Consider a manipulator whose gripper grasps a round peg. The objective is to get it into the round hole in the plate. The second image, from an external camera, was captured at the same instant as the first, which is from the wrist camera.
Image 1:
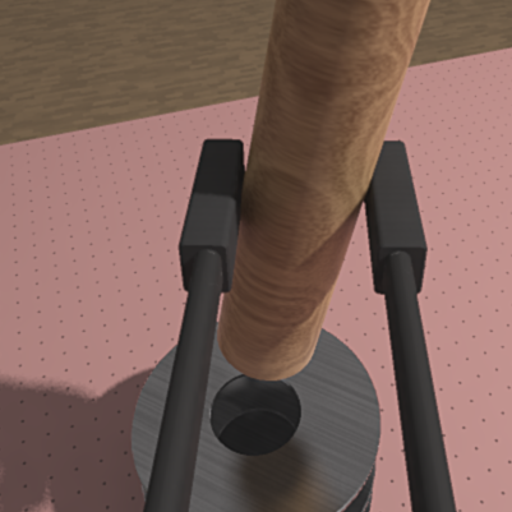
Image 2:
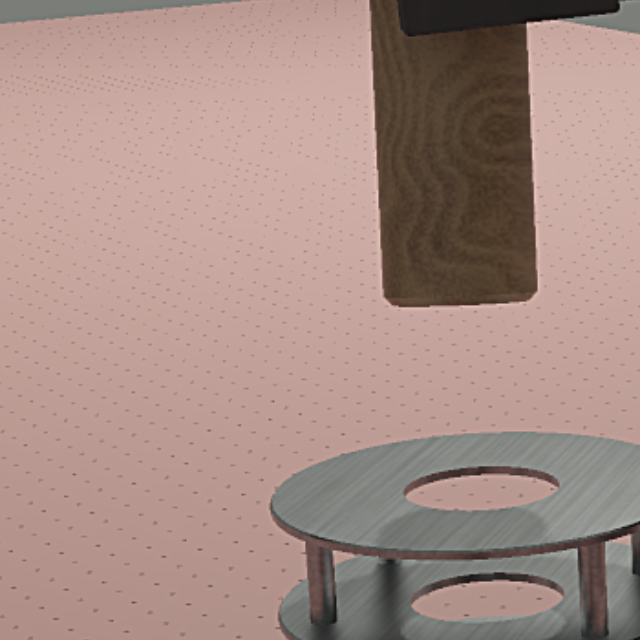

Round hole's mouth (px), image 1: [255, 411]
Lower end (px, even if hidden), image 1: [265, 339]
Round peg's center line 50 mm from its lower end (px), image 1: [296, 218]
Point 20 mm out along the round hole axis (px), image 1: [253, 373]
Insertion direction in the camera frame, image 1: [-0.01, 0.81, 0.59]
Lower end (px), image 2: [461, 303]
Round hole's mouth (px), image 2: [481, 487]
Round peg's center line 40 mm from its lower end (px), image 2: [451, 86]
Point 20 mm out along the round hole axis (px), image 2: [475, 384]
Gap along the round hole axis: 34.8 mm
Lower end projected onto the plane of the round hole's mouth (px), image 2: [470, 482]
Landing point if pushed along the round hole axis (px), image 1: [268, 407]

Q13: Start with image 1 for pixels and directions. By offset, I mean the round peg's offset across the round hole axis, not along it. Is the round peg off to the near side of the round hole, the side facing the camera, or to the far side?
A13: far

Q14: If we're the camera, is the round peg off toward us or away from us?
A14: away from us

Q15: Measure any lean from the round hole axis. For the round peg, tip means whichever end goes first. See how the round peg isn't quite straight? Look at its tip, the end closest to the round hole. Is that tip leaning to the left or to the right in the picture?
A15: Left

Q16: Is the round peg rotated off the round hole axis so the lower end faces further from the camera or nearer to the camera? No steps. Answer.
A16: Further
